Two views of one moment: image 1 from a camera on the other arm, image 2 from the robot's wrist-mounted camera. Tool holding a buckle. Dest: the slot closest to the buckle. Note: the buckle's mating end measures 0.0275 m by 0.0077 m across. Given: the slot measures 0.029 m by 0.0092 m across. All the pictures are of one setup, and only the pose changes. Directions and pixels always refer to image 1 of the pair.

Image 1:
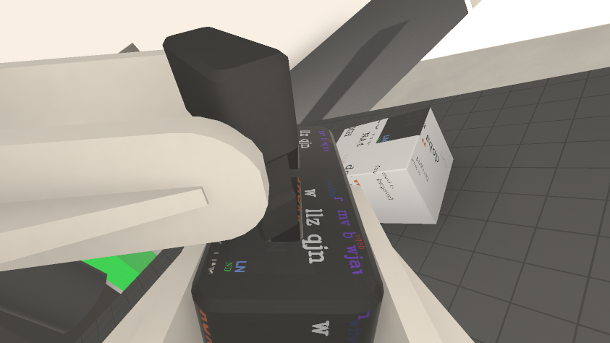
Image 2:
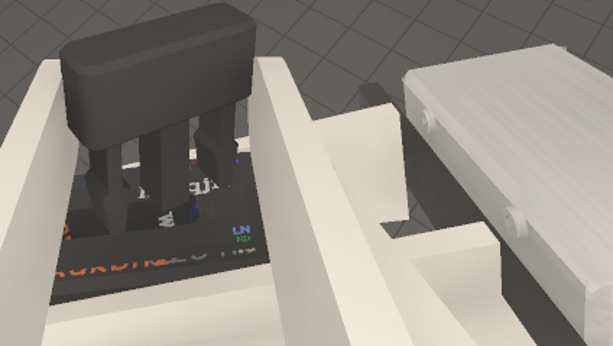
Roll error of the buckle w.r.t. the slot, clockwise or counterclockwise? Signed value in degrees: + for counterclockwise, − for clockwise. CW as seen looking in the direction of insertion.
31.5
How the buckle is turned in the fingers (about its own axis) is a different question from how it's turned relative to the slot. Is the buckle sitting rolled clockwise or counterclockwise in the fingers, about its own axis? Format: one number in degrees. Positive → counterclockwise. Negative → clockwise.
31.5
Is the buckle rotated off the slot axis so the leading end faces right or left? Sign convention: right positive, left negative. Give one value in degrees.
7.5
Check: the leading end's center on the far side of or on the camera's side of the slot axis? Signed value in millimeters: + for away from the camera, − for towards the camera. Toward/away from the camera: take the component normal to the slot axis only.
-9
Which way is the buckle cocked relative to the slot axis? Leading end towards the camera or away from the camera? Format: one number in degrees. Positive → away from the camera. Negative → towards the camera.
8.8
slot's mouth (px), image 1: (284, 204)
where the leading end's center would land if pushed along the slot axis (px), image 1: (256, 226)

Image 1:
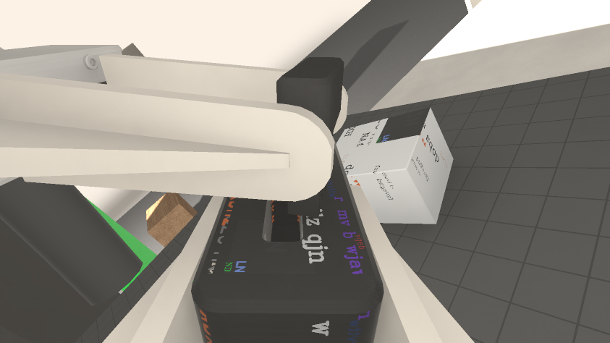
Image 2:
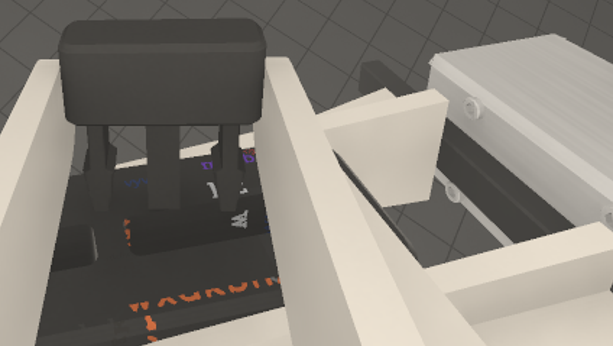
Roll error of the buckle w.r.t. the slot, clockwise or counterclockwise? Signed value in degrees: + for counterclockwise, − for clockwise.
-13.6
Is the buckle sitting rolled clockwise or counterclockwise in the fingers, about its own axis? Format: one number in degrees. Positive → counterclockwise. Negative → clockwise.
0.0
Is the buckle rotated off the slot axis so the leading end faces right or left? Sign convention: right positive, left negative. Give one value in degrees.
-0.1
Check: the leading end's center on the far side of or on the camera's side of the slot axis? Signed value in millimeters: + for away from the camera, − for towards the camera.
6
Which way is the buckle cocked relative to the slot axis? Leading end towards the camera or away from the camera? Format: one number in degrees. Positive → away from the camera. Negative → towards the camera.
0.0
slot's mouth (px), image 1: (284, 204)
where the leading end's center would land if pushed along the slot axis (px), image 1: (311, 191)

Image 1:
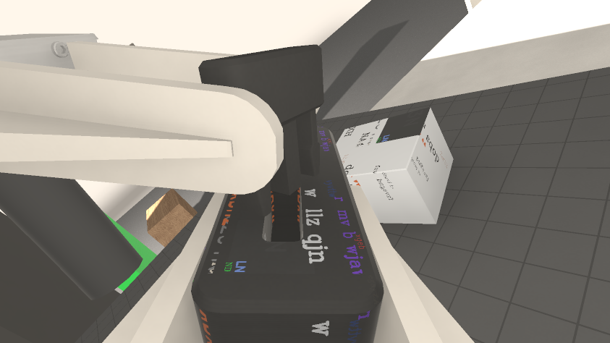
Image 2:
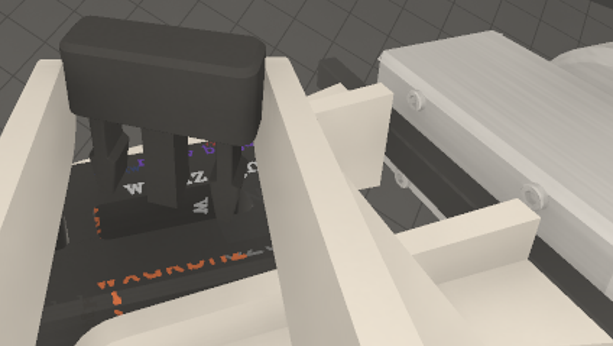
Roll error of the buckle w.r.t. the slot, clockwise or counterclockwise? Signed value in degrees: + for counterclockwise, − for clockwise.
-34.0
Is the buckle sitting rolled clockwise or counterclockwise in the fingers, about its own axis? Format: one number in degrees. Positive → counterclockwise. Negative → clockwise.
-18.3
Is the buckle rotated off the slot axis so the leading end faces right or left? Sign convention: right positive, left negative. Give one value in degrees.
4.9
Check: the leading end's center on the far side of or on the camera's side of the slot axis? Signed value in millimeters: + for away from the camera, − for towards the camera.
1
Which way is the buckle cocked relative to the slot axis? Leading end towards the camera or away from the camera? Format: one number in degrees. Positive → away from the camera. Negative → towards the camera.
-3.6
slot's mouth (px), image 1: (284, 204)
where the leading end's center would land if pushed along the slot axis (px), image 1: (283, 202)

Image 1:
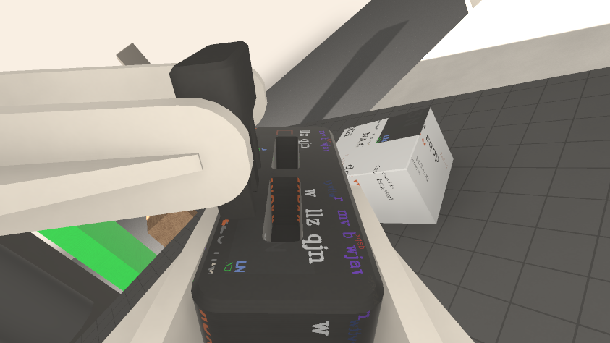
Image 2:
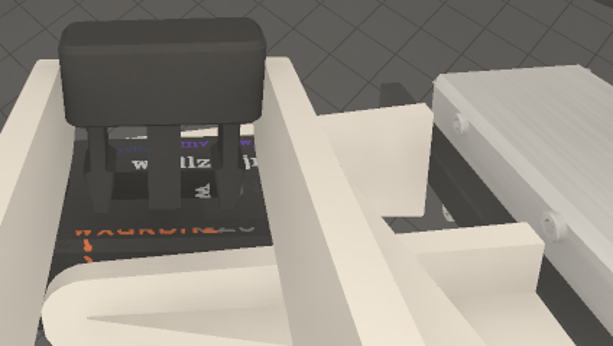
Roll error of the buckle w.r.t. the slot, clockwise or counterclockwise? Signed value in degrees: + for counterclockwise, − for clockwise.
2.0
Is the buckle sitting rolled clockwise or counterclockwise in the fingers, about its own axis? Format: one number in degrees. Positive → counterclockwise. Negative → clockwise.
2.0
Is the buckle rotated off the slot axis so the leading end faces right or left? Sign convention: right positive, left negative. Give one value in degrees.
5.3
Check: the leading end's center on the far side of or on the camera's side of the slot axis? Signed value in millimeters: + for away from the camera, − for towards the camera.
2
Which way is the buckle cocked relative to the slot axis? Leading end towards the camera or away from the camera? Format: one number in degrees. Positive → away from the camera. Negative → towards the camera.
1.1
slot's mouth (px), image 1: (284, 204)
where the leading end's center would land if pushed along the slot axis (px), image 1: (245, 203)

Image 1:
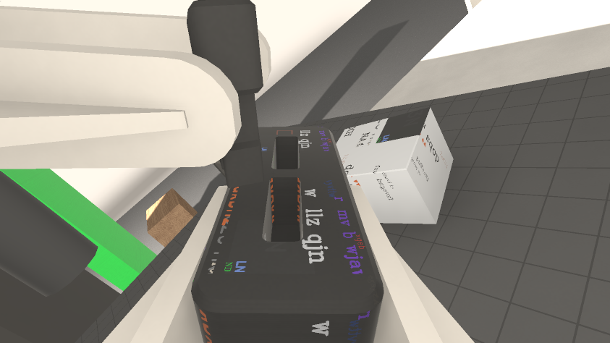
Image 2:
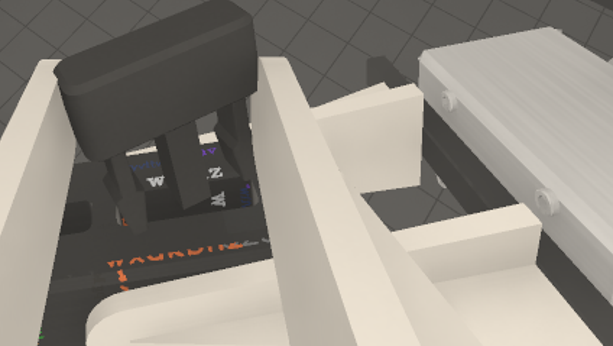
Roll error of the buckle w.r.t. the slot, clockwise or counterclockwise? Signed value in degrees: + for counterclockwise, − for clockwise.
18.8
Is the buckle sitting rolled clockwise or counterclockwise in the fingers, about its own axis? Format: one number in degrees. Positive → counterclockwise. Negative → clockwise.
25.0
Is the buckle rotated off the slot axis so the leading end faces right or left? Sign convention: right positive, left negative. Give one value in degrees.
2.7
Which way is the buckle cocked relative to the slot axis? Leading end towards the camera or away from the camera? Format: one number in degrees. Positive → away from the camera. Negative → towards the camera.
-4.5
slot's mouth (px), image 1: (284, 204)
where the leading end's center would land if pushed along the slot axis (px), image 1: (241, 205)
